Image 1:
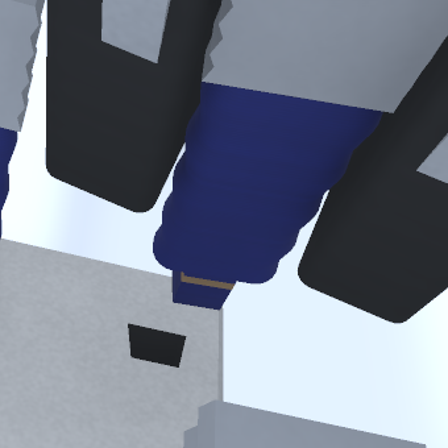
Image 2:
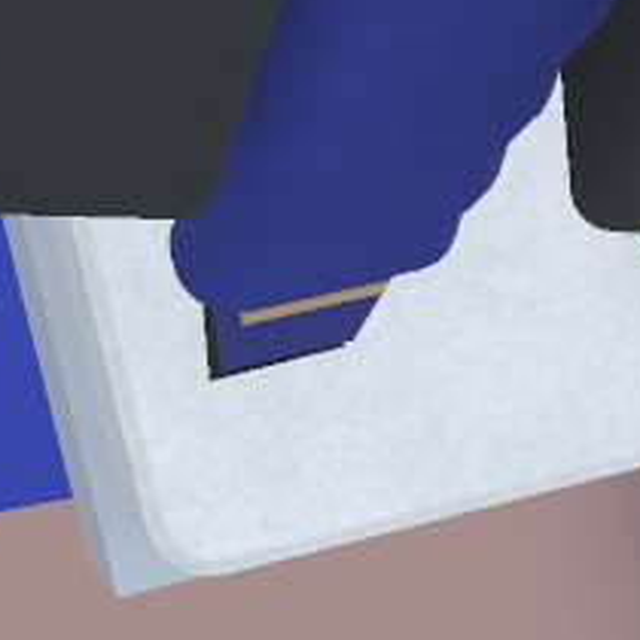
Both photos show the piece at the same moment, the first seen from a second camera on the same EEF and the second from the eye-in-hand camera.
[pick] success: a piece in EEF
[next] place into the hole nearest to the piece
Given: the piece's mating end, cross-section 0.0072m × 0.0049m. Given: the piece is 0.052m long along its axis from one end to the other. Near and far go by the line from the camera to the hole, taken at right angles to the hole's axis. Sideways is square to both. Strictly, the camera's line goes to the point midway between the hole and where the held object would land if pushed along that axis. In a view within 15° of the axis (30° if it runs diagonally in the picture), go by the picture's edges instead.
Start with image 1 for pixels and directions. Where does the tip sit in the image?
(198, 288)
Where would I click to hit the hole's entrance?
(156, 345)
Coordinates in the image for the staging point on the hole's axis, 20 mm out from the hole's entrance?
(205, 238)
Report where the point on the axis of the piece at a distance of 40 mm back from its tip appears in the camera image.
(305, 65)
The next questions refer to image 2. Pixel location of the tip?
(272, 316)
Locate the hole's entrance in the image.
(265, 316)
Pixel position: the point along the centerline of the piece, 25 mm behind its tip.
(396, 63)
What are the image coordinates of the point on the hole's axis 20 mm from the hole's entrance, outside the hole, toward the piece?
(338, 301)
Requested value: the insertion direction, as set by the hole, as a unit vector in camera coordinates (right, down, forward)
[-0.02, -0.10, 0.99]
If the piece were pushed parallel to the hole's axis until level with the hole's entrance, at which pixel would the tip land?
(236, 323)
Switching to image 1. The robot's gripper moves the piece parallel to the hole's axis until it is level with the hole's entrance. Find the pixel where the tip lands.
(168, 348)
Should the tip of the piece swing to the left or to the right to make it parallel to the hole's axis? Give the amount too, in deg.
0°
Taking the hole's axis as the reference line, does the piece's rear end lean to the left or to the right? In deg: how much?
0°
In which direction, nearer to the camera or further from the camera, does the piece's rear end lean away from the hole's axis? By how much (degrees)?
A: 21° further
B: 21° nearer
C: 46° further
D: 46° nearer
B
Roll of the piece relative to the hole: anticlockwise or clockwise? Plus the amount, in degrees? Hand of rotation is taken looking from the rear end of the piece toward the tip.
0°
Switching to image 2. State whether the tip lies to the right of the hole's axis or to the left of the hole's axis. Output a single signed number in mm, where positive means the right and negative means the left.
-1.7
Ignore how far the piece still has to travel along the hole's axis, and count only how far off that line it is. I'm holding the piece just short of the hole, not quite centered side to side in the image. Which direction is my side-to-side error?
Leftward.
